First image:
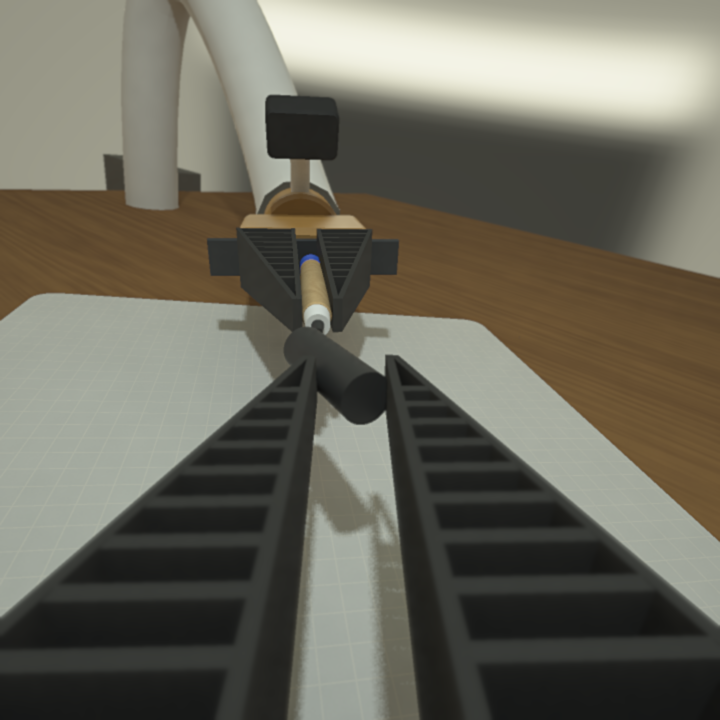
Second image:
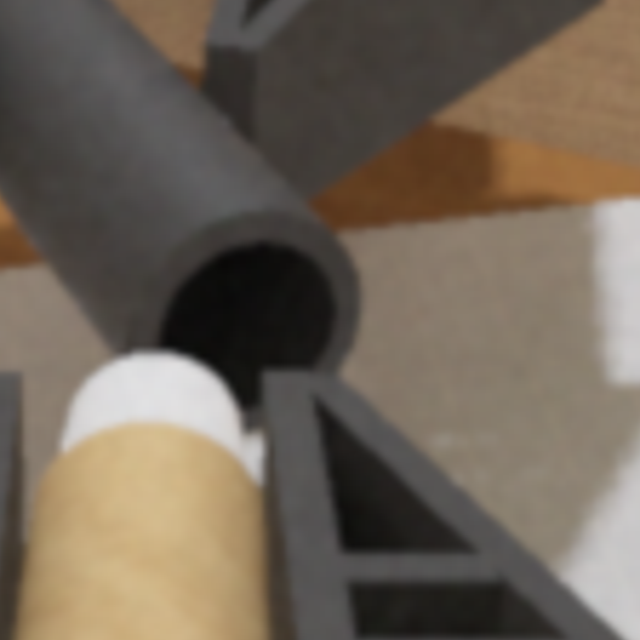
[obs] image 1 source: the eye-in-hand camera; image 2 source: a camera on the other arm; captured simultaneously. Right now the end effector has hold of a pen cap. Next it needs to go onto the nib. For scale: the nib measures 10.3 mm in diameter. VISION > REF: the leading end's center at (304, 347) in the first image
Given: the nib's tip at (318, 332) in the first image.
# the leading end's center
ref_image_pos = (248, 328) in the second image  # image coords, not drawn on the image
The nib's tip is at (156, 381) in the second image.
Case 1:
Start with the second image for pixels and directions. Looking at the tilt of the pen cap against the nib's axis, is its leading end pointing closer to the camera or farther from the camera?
farther

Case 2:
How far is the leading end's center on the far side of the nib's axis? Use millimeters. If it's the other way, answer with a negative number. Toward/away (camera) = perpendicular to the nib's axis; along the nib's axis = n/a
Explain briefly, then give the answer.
The second image: leading end at (248, 328), nib at (156, 381)
The first image: leading end at (304, 347), nib at (318, 332)
Let g be the gap along the axis, d the offset away from the second image's camera, and s the offset to the right in the second image
s ≈ 5.3 mm
In the second image it looks 3.5 mm out along the axis: 0.43 g - 0.9 d + 0.04 s = 3.5
In the first image it looks 4.8 mm out along the axis: 0.37 g + 0.92 d - 0.09 s = 4.8
Solving: g = 10.7 mm, d = 1.4 mm
So: 1.4

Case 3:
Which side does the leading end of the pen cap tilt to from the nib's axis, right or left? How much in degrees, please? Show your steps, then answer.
Leading end at (248, 328)
30 mm back along its center line: (90, 137)
If it were straight, that would be at (243, 155)
The difference has a component of 153.2 px left
At about 14.25 px/mm, that's 153.2 / 14.25 = 10.8 mm
Its tail end leans asin(10.8 / 30) = 21° that way, so its leading end points right
So: right, 21 degrees
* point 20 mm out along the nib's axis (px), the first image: (321, 354)
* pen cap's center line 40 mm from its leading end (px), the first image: (359, 392)
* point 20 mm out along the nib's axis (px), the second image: (162, 247)
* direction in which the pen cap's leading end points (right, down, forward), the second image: [0.33, 0.45, -0.83]
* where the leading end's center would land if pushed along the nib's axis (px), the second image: (249, 405)
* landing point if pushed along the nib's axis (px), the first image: (304, 336)

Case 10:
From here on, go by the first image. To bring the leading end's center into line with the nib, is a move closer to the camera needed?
yes

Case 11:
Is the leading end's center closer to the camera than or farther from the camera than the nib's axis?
farther

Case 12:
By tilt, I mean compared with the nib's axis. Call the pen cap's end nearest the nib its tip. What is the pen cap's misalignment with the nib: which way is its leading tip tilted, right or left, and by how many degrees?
Left, 21 degrees

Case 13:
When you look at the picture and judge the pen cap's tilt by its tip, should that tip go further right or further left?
The tip should go further right.
